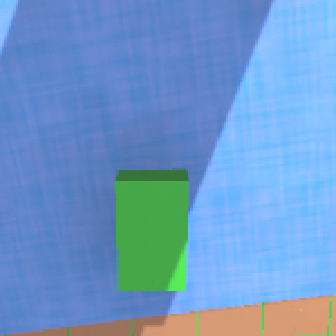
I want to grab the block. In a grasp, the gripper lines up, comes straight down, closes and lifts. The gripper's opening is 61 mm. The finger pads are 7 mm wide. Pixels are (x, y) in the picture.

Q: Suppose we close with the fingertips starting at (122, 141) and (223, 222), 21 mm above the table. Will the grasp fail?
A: Yes
